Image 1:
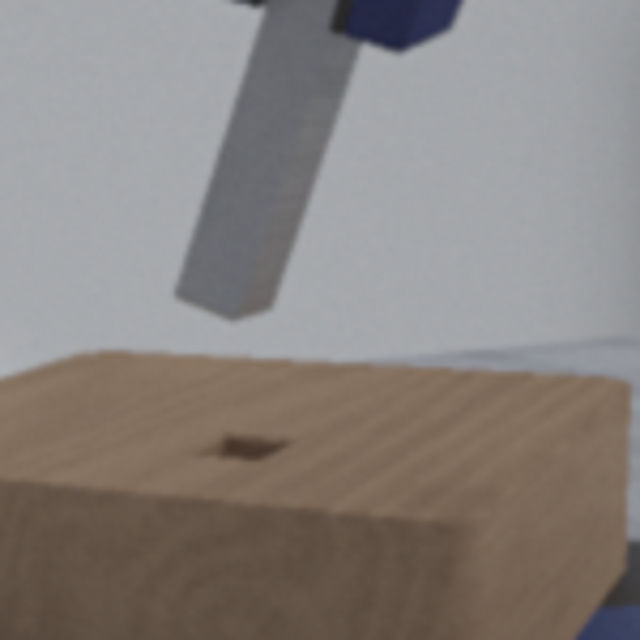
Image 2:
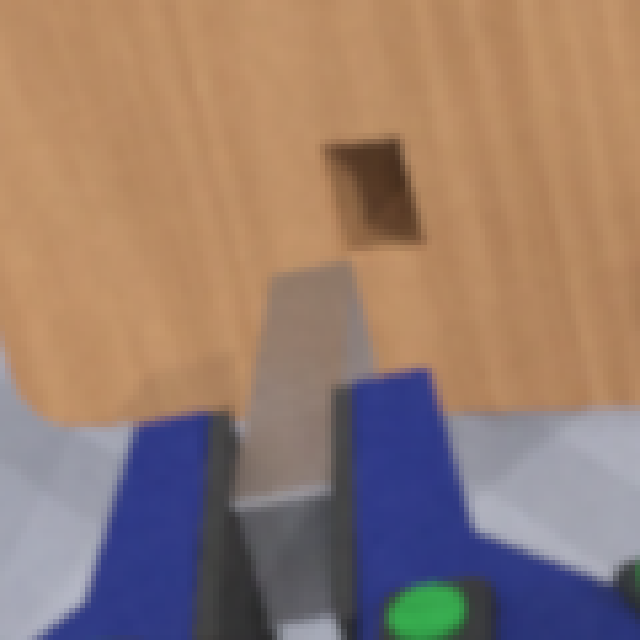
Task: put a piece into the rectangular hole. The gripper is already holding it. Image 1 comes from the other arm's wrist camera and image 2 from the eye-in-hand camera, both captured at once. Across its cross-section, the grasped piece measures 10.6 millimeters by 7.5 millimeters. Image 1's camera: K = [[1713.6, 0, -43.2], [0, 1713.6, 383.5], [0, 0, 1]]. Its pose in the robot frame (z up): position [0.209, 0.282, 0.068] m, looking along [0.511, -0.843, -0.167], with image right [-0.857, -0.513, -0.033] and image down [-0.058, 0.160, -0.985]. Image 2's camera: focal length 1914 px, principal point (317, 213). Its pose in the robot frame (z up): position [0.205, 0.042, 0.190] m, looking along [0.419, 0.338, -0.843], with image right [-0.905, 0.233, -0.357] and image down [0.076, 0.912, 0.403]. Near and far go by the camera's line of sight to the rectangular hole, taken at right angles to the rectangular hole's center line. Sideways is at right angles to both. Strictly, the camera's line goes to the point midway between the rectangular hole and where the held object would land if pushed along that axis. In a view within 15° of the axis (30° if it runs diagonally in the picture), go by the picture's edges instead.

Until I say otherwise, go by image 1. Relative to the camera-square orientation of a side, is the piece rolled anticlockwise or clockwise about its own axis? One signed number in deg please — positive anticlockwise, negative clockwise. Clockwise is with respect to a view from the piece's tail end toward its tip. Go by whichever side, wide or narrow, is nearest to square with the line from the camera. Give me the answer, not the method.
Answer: -19
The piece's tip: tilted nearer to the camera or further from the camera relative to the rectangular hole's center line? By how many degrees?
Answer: further, 7°
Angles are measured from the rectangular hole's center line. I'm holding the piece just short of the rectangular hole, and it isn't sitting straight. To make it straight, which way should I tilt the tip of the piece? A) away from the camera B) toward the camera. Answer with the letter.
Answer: B
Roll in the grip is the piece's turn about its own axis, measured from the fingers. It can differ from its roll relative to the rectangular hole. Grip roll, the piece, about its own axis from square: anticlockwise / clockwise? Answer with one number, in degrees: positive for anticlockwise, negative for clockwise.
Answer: 0
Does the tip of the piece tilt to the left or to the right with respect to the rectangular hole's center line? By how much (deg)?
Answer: left, 18°
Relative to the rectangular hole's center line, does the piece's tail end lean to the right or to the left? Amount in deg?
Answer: right, 18°
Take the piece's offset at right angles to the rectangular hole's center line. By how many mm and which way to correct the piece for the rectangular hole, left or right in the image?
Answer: 2 mm right
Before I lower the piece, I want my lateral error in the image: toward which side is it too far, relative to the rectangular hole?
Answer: The left.
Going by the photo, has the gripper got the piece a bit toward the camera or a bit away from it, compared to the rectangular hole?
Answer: A bit toward the camera, 5 mm.
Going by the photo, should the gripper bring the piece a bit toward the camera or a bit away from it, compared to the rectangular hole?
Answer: A bit away from the camera, 5 mm.
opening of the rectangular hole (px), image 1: (240, 446)
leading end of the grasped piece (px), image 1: (222, 305)
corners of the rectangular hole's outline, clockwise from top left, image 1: (184, 453), (224, 434), (294, 439), (257, 459)
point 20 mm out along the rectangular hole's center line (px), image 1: (239, 267)
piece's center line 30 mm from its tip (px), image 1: (312, 32)
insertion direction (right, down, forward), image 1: [0.03, 0.99, 0.17]
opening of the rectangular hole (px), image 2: (371, 198)
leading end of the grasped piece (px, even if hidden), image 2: (324, 317)
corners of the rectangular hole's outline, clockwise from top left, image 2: (319, 148), (398, 141), (423, 248), (346, 253)
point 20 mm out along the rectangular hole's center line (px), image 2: (297, 286)
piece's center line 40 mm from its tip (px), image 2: (302, 534)
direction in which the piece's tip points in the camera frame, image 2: [0.04, -0.34, 0.94]
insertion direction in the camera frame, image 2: [0.36, -0.40, 0.84]
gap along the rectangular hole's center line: 16 mm
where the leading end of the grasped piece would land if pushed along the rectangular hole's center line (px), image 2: (382, 243)
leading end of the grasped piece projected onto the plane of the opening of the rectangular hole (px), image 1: (223, 455)
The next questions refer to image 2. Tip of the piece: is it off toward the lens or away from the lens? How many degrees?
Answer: Away from the lens, 15°
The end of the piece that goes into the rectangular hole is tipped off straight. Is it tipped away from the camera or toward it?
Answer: away
